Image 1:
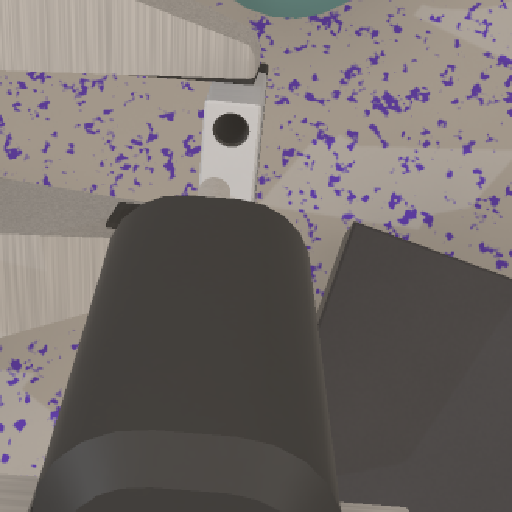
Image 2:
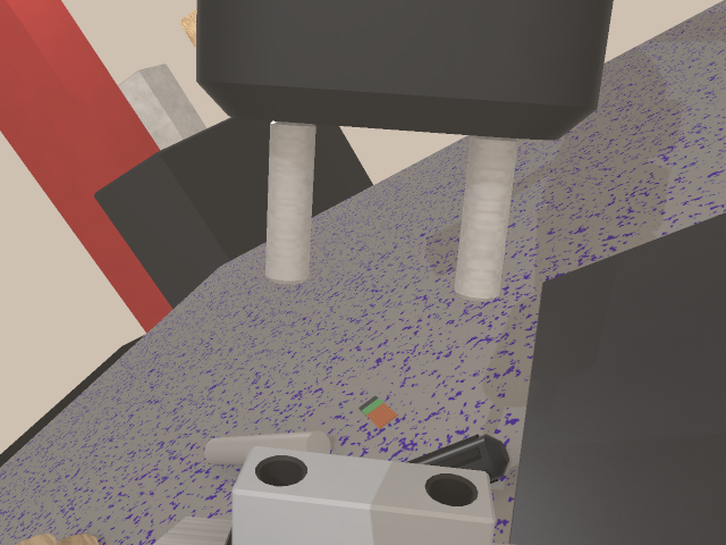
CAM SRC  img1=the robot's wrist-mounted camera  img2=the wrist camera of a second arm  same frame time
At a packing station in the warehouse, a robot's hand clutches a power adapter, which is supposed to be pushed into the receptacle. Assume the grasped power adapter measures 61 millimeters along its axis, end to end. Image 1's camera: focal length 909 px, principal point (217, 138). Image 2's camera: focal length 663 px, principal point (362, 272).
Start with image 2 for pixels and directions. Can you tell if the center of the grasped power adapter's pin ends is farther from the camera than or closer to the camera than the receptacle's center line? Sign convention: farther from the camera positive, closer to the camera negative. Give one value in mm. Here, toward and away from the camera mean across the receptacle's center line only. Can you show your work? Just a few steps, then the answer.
Image 2: tip at (380, 288), receptacle at (365, 479)
Image 1: tip at (209, 252), receptacle at (226, 184)
Let g be the gap along the axis, d the offset away from image 2's camera, and s the offset to the right in image 2
s ≈ 0.0 mm
In image 2 it looks 18.3 mm out along the axis: 0.82 g + 0.58 d = 18.3
In image 1 it looks -0.3 mm across the axis (right is positive): 0.99 d + 0.16 s = -0.3
Solving: g = 22.5 mm, d = -0.3 mm
Answer: -0.3
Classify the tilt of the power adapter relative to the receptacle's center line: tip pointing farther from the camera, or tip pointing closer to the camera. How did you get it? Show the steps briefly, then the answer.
If it were straight, the power adapter would be seen about 71° from end-on
It's seen about 74° from end-on
Its back end leans 74 - 71 = 3° farther from the camera, so its tip points closer to the camera
Answer: closer
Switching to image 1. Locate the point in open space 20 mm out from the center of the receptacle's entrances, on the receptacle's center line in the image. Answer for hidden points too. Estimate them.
(213, 243)
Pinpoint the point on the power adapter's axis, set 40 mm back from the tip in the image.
(192, 451)
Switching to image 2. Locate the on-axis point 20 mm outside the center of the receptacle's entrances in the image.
(378, 312)
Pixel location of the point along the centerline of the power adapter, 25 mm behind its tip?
(400, 23)
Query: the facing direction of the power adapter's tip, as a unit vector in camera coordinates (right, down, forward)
[-0.07, 0.97, 0.25]
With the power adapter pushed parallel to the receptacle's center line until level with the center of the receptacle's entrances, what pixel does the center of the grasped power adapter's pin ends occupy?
(365, 481)
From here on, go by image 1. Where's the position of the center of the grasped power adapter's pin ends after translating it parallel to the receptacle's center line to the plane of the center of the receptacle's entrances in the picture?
(224, 184)
